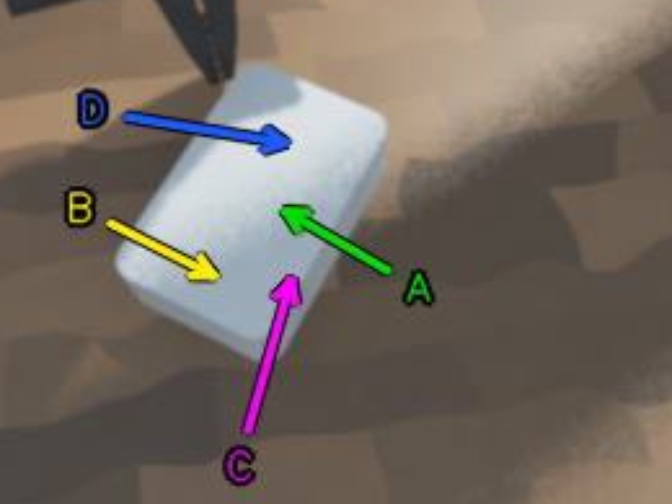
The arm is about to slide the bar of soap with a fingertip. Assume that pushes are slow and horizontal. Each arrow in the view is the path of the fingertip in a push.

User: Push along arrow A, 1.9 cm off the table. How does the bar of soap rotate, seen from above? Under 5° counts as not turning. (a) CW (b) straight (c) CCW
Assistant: b
